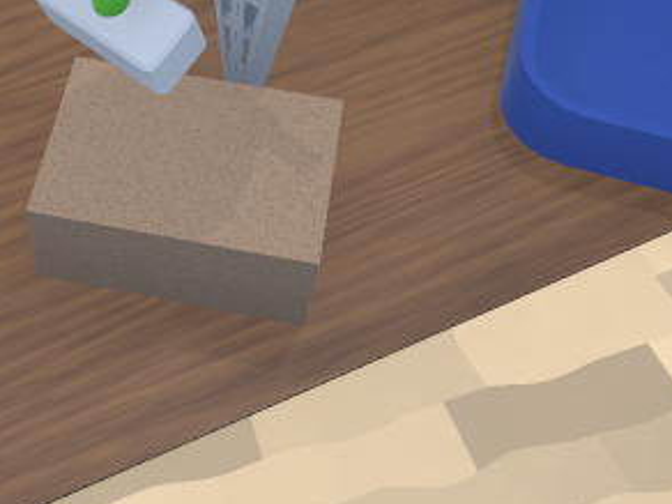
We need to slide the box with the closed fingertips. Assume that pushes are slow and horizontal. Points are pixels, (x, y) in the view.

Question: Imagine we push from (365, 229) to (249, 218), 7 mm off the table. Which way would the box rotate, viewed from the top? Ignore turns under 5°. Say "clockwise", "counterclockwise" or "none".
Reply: none
